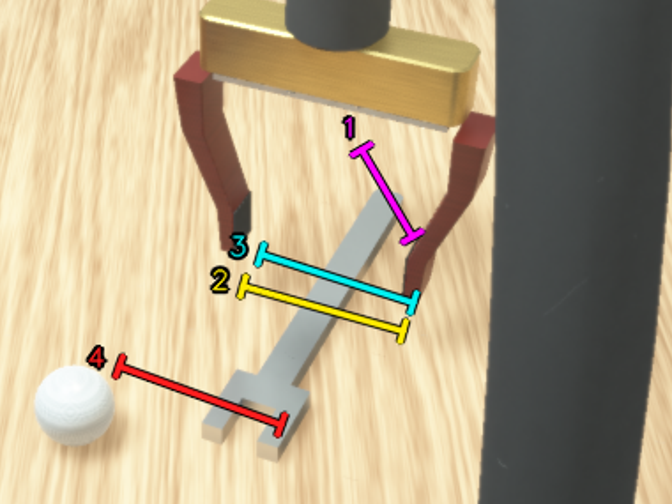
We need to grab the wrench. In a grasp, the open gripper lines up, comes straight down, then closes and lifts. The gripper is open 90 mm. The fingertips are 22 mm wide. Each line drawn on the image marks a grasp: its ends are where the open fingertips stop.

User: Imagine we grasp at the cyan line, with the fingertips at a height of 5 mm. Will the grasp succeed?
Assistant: Yes
